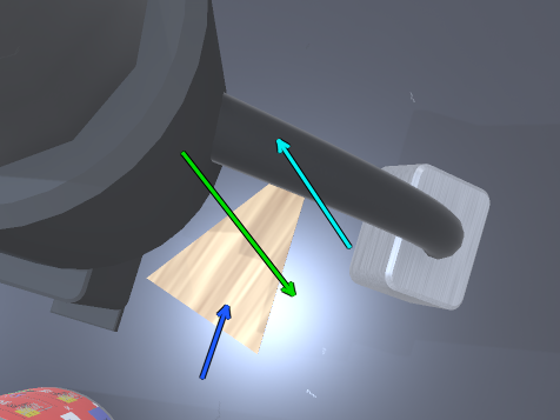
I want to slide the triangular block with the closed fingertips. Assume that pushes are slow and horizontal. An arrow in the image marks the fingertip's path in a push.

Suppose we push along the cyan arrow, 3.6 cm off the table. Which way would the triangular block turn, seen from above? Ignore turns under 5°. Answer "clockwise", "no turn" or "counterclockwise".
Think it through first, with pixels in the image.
The push goes from (349, 246) to (278, 141).
In the image, it goes mostly up.
The center of mass is at (243, 262).
The push's line passes right of the center of mass.
Pushing up, right of the center of mass, turns it counterclockwise.
Answer: counterclockwise
